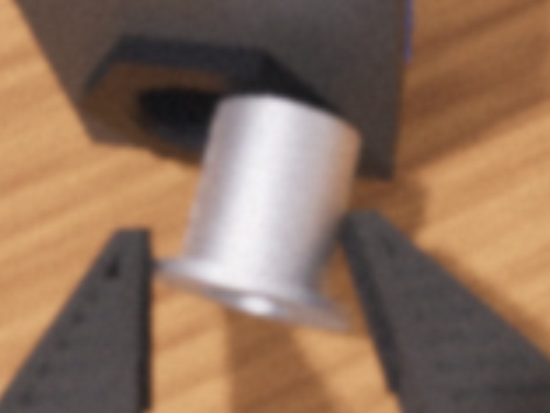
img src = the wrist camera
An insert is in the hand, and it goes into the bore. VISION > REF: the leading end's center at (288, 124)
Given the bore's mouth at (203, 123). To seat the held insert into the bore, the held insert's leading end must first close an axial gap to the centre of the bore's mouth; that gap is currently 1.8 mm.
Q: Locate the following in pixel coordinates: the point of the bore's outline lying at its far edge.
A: (201, 148)

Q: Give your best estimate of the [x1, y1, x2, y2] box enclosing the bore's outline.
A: [136, 91, 271, 151]

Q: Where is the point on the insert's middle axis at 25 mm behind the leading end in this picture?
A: (248, 295)

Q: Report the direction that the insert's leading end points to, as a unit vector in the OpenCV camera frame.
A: [0.25, -0.89, 0.39]

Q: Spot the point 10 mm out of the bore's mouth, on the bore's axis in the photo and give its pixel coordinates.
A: (191, 183)

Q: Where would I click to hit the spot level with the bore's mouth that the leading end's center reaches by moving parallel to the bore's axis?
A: (290, 113)

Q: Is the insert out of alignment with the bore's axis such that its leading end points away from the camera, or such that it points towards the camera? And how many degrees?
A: Towards, 8°

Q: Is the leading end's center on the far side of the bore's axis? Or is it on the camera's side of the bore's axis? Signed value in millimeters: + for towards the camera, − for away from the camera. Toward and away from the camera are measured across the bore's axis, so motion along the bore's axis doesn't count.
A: 9.7

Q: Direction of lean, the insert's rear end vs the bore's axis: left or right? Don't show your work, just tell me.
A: Left

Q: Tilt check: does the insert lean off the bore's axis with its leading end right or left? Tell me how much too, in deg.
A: Right, 3°

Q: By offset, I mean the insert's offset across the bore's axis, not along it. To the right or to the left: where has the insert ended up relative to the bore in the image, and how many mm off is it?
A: To the right, 12.7 mm

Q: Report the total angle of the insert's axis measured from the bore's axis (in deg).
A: 9°
